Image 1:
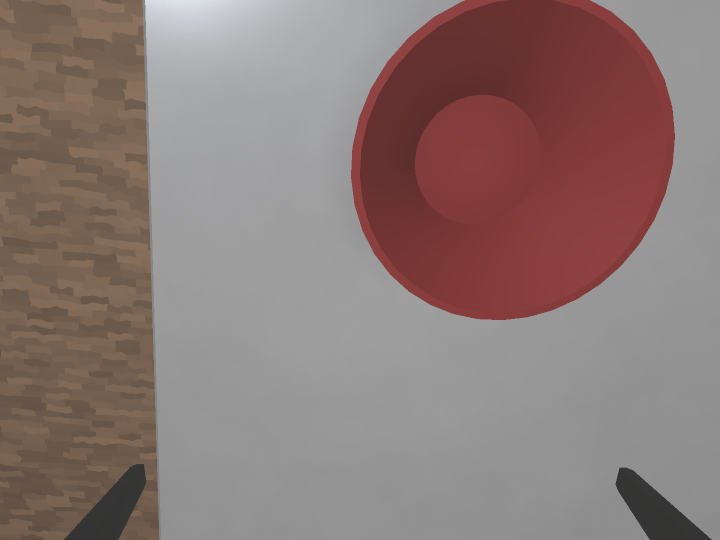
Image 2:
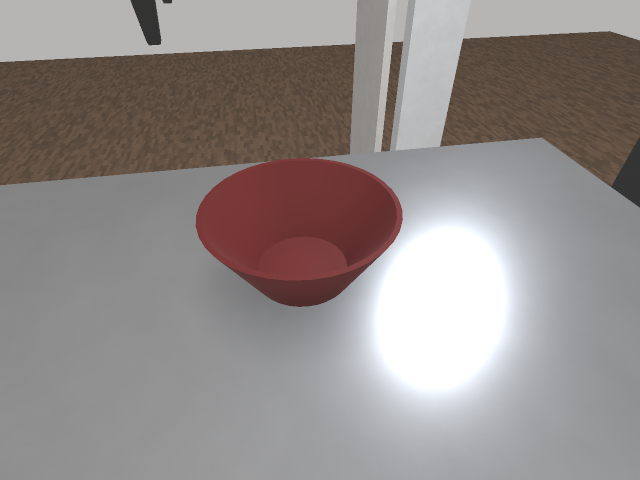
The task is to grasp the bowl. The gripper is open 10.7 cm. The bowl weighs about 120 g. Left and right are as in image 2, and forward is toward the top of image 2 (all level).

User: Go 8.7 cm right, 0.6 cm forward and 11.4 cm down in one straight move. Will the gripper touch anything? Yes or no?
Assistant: No
